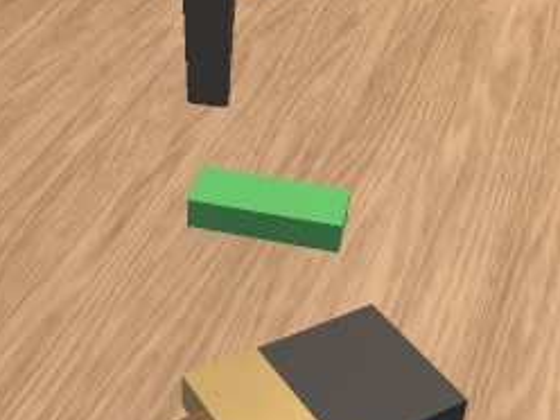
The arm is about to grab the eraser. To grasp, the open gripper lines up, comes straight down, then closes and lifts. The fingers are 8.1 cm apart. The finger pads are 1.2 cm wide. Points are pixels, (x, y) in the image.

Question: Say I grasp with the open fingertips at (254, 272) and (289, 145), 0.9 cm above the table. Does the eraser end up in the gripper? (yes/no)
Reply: yes
